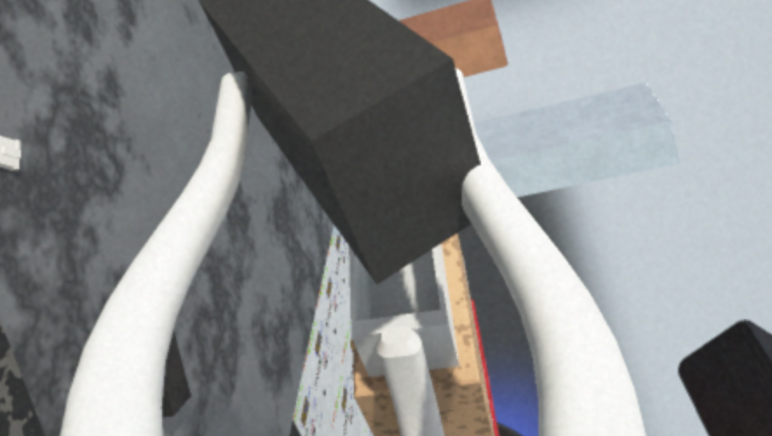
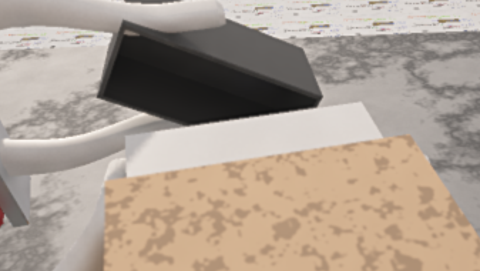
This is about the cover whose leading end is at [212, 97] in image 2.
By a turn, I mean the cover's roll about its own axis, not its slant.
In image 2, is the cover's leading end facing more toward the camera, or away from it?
toward
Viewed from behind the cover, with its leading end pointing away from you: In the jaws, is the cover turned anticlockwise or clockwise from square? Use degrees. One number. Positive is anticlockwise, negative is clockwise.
26
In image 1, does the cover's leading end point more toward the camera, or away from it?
away
